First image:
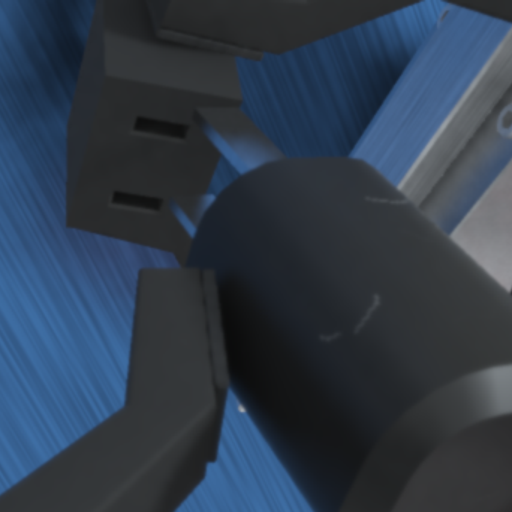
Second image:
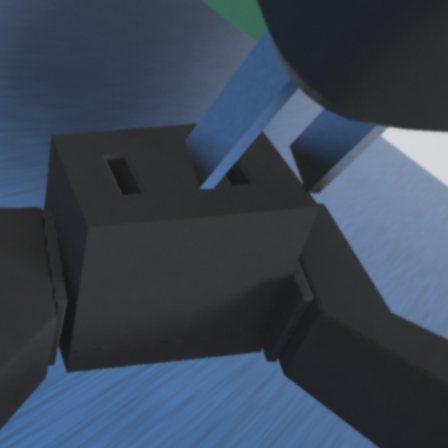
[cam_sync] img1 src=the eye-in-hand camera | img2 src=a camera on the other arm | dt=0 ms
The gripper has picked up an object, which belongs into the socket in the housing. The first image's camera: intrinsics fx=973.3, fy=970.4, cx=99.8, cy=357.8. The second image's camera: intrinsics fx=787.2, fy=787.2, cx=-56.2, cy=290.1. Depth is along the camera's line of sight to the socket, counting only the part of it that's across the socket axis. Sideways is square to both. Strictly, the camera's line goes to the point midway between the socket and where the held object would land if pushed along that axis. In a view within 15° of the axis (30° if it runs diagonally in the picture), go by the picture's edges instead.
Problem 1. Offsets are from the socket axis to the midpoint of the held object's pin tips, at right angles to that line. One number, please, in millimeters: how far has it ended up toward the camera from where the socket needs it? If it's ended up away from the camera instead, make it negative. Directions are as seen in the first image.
+3.4 mm
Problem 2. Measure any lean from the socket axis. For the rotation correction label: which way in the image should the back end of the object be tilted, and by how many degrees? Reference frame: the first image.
Left, 21°
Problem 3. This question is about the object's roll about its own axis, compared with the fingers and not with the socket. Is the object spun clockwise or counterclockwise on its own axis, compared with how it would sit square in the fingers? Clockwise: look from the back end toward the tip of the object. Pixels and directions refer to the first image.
clockwise
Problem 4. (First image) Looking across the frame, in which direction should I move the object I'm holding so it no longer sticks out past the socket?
To the left.
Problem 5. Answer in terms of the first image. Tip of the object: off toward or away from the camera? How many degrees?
Away, 3°
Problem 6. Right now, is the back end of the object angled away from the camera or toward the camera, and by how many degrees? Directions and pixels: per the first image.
Toward the camera, 3 degrees
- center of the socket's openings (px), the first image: (148, 167)
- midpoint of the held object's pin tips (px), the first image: (201, 156)
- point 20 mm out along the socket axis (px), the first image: (156, 273)
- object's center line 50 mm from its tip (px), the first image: (428, 423)
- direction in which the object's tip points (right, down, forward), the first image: [-0.36, -0.65, 0.67]
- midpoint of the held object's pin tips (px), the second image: (250, 169)
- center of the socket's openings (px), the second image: (177, 168)
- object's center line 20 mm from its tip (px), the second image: (374, 30)
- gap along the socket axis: 3.2 mm
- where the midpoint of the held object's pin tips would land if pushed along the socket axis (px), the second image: (242, 192)
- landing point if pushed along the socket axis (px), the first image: (199, 141)
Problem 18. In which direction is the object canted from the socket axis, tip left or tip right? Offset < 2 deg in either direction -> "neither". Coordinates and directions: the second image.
left
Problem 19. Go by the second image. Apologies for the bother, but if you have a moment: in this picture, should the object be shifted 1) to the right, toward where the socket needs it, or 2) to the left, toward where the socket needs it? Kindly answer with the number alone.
2
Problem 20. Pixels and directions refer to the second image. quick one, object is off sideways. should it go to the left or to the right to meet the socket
to the left
